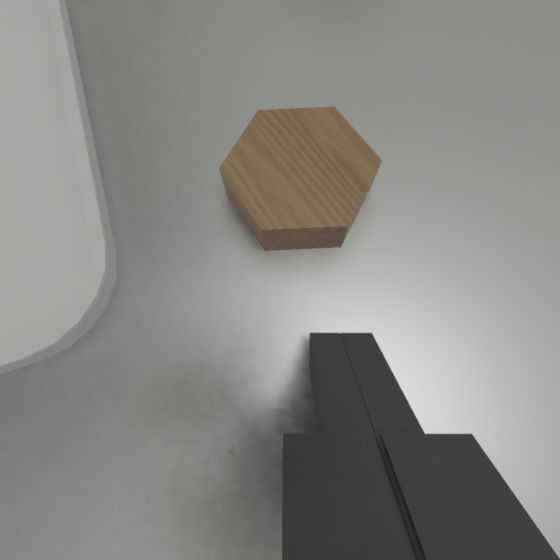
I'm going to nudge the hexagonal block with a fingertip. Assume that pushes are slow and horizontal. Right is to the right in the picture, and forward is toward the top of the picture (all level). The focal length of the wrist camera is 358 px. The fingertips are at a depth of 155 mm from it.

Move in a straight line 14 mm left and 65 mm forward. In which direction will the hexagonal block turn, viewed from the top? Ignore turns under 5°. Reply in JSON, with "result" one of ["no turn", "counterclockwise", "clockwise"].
{"result": "no turn"}
